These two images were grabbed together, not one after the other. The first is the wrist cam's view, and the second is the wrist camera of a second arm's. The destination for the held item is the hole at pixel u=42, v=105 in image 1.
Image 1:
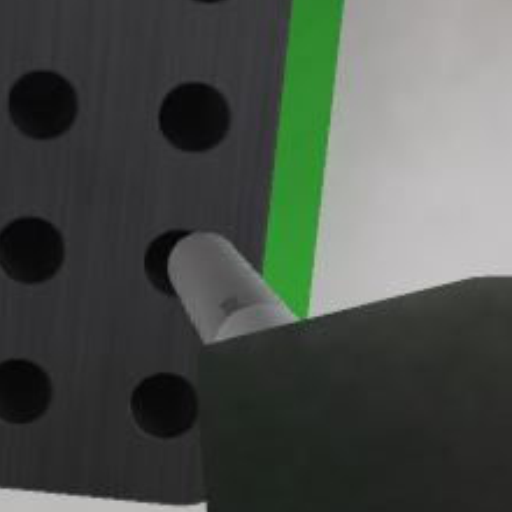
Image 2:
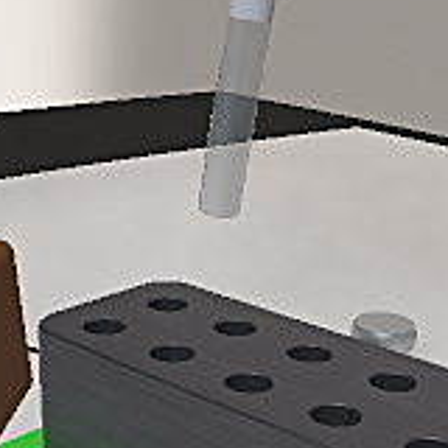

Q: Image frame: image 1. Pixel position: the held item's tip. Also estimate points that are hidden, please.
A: (203, 266)
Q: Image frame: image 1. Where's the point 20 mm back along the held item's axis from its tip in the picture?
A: (222, 293)
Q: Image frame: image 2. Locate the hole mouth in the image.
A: (309, 353)
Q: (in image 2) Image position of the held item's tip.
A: (218, 212)
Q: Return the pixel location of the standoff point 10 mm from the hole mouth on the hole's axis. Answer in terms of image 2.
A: (312, 321)
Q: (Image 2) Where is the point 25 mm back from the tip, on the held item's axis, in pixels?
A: (232, 122)
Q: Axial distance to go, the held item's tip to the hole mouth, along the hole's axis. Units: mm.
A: 43.8 mm
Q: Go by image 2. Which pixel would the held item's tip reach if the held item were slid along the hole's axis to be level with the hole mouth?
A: (212, 361)
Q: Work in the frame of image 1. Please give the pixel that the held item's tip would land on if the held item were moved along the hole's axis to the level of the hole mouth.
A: (167, 200)
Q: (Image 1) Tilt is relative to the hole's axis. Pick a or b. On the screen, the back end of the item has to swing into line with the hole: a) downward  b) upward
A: a
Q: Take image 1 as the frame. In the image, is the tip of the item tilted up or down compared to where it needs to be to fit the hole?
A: down
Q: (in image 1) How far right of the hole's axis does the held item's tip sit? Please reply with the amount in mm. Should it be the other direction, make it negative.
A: 24.0
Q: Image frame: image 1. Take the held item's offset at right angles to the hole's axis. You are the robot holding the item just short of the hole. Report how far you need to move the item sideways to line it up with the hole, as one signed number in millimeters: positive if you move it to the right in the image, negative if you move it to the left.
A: -24.0 mm
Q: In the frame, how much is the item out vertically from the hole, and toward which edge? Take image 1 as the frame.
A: 18.1 mm, toward the bottom edge
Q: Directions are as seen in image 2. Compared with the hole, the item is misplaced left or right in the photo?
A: Left
